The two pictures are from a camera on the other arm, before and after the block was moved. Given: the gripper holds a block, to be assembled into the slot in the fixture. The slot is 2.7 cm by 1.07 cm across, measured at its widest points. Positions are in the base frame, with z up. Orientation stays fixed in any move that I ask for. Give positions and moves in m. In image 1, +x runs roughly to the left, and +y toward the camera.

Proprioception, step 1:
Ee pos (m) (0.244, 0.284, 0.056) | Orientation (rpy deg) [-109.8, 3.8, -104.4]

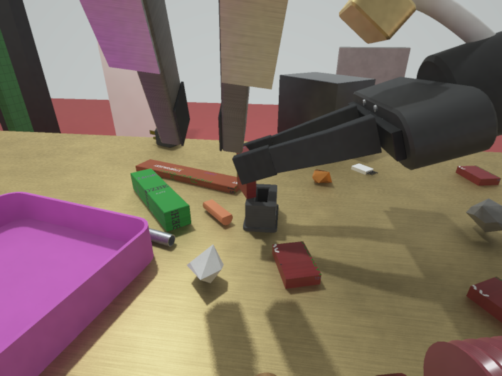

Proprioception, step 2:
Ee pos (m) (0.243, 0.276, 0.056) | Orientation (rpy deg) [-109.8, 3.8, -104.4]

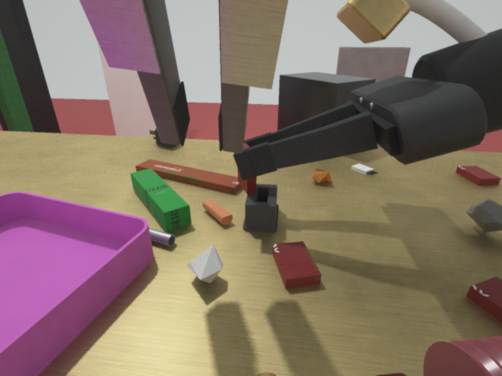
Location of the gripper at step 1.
(0.244, 0.284, 0.056)
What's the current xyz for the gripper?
(0.243, 0.276, 0.056)
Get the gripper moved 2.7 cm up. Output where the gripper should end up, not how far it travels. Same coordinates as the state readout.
(0.243, 0.276, 0.083)
